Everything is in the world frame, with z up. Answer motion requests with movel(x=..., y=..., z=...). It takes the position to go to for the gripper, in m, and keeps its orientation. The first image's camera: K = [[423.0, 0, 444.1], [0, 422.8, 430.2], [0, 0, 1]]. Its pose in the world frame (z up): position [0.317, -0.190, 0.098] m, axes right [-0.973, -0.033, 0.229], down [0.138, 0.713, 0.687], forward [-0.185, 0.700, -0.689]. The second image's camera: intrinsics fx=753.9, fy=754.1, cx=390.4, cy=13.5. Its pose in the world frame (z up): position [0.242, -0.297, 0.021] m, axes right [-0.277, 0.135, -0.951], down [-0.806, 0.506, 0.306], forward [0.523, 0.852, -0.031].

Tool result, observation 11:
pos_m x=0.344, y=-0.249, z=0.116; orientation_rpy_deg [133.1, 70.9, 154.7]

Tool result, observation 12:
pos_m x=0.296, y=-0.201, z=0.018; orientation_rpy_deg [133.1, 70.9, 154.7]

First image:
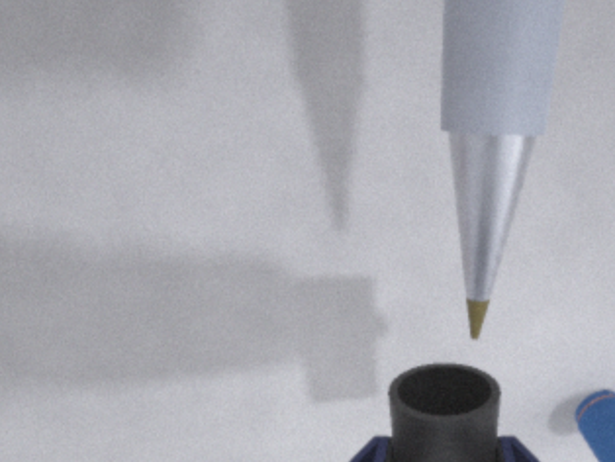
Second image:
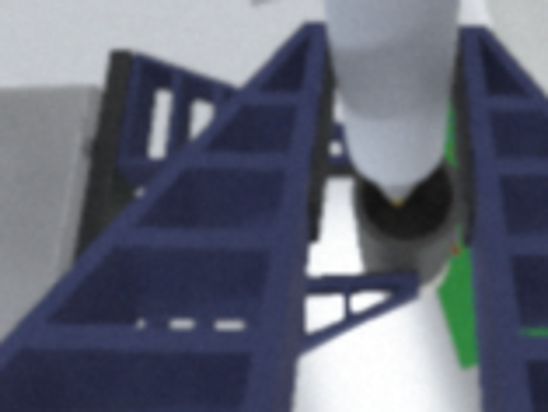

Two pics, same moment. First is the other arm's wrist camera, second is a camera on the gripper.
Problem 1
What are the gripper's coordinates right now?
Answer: x=0.296, y=-0.201, z=0.018

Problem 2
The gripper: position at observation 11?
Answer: x=0.344, y=-0.249, z=0.116

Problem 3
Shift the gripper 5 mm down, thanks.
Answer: movel(x=0.296, y=-0.201, z=0.013)
